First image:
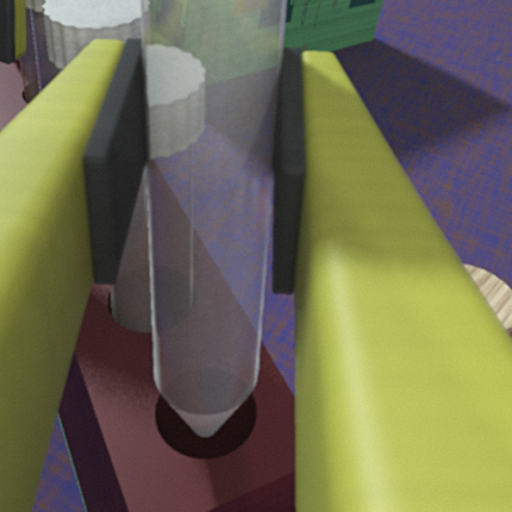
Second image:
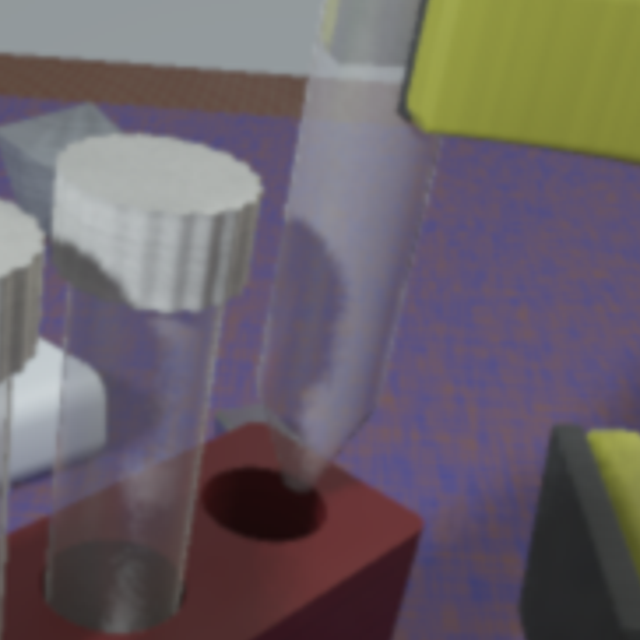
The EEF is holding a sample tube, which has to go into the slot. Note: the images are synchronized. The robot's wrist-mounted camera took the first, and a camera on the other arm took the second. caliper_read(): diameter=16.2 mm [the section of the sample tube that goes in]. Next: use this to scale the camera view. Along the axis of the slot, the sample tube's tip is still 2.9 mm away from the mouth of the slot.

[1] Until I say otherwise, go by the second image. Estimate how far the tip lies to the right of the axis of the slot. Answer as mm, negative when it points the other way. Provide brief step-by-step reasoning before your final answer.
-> Tip at (299,482), slot at (264,503)
Gap along the axis ≈ 2.9 mm
Pushed straight in, it lands at (295,499)
Its miss has a component of 29.7 px to the right
Scale that way ≈ 7.27 px/mm
Offset = 29.7 / 7.27 = 4.1 mm
Answer: 4.1
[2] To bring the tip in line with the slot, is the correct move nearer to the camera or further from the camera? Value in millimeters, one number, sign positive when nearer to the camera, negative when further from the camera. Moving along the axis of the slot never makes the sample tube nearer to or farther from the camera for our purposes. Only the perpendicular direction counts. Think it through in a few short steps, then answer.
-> The second image: tip at (299,482), slot at (264,503)
The first image: tip at (205,425), slot at (206,410)
Let g be the gap along the axis, d the offset away from the second image's camera, and s the offset to the right in the second image
s ≈ 4.1 mm
In the second image it looks 3.7 mm out along the axis: 0.82 g + 0.57 d - 0.01 s = 3.7
In the first image it looks -0.1 mm across the axis (right is positive): 0.85 d - 0.53 s = -0.1
Solving: g = 2.9 mm, d = 2.4 mm
Answer: 2.4
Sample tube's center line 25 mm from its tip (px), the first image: (207,322)
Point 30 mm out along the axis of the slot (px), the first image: (208,288)
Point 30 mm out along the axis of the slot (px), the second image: (301,307)
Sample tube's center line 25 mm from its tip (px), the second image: (332,320)
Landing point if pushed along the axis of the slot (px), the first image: (205,436)
